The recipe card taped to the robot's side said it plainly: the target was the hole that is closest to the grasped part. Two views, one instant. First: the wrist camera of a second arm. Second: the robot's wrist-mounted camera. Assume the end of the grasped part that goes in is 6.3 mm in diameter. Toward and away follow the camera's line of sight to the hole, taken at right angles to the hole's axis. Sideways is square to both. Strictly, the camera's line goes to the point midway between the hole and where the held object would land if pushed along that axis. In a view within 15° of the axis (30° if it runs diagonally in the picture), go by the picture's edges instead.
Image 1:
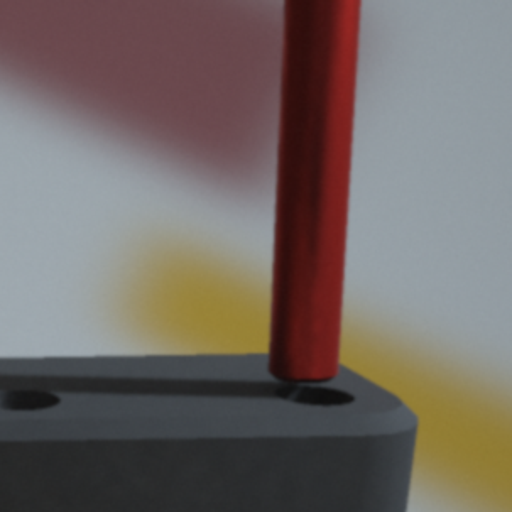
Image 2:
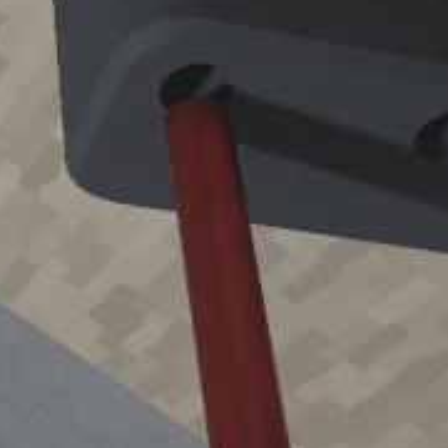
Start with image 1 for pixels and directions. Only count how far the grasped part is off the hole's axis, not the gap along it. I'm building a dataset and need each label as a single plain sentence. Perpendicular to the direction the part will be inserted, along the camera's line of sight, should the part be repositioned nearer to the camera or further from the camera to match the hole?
It should be repositioned nearer to the camera.
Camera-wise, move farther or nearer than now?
Nearer
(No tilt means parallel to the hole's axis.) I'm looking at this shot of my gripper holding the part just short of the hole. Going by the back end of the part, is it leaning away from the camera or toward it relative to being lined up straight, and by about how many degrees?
Away from the camera, 2°
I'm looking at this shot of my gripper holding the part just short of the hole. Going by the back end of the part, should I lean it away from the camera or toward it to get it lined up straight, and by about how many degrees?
Toward the camera, 2°
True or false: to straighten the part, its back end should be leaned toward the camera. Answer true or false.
true
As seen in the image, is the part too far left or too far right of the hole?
Too far left
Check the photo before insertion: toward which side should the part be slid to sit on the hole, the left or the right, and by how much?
The right, 1.2 mm
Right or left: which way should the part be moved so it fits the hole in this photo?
right
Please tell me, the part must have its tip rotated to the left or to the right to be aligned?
To the left.
